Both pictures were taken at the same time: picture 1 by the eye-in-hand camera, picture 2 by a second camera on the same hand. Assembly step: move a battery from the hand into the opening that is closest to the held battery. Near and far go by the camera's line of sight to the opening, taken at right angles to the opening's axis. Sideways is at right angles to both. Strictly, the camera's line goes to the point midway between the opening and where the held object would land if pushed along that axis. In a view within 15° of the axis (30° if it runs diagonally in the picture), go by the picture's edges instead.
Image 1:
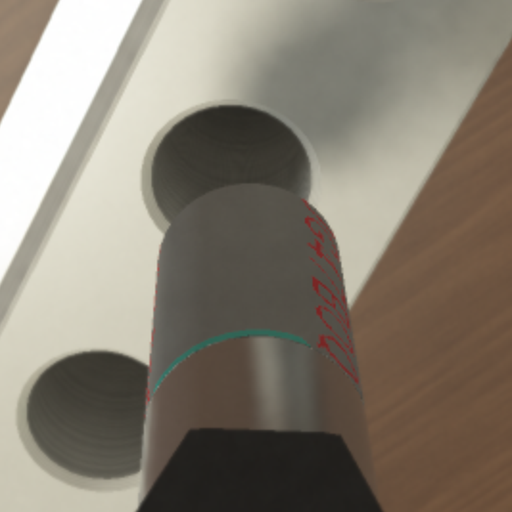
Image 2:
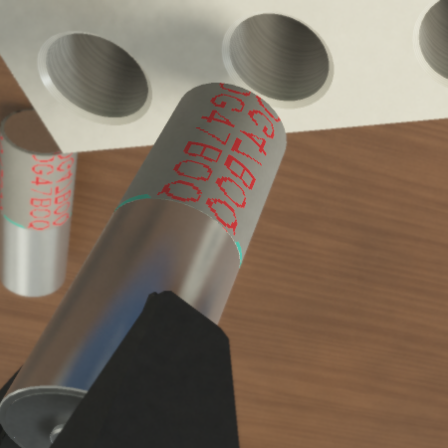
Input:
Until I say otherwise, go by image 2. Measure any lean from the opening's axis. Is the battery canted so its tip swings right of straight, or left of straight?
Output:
Right
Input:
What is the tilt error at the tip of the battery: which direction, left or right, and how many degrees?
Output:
Right, 3°
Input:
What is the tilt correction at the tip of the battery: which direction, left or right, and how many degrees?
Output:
Left, 3°
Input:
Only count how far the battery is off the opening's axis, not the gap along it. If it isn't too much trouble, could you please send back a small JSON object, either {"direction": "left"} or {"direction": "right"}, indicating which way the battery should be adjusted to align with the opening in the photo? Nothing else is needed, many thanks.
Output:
{"direction": "right"}
